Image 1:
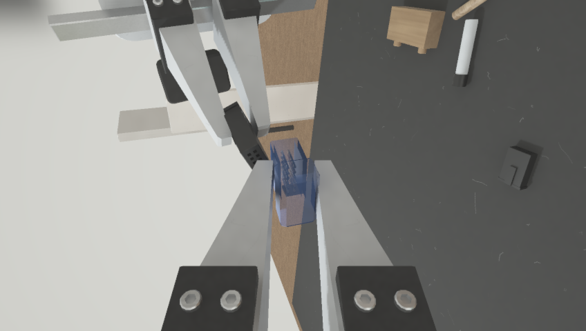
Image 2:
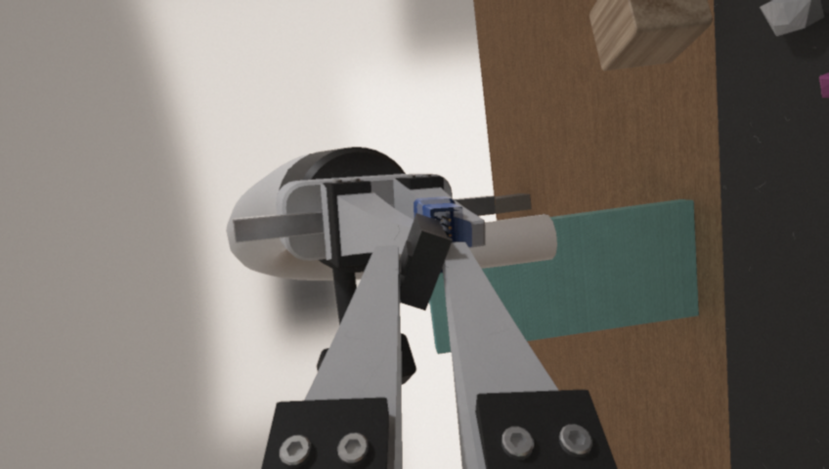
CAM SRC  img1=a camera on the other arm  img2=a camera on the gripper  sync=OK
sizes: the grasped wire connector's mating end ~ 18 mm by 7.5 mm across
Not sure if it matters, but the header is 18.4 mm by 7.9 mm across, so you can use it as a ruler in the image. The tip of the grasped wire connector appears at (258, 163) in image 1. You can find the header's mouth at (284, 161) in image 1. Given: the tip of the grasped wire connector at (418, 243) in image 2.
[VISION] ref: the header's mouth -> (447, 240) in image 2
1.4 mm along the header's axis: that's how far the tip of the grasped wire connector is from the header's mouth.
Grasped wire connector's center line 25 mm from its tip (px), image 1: (241, 126)
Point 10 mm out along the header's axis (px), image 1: (278, 146)
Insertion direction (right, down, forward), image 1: [0.24, 0.63, -0.74]
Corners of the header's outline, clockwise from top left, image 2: (434, 212), (458, 210), (460, 267), (436, 269)
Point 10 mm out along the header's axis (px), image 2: (455, 246)
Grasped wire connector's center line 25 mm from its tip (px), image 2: (422, 266)
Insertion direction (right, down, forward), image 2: [-0.16, -0.16, 0.97]
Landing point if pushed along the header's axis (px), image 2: (417, 242)
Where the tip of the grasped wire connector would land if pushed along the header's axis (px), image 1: (259, 165)

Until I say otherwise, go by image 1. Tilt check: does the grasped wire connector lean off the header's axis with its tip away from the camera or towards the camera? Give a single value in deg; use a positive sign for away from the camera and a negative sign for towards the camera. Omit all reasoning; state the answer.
5

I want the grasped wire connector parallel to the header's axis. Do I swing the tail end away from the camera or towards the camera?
Away

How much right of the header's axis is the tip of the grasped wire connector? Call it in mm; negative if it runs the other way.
-9.7

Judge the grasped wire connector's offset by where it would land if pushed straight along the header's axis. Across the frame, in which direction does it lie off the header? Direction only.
left

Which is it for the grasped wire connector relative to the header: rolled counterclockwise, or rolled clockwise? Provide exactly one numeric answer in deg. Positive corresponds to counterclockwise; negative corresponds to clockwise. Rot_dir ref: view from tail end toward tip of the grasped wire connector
-22

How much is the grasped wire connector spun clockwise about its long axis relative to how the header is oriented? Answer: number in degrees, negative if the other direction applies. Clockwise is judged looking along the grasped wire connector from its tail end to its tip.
22

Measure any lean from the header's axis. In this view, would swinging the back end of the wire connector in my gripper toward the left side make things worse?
Yes

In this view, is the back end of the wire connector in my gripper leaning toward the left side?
Yes

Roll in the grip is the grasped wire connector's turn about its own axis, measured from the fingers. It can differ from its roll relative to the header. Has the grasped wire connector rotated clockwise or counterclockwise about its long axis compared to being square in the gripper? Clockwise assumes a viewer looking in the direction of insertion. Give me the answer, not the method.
Clockwise

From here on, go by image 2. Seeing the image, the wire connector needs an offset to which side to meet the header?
The right

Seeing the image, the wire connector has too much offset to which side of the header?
The left
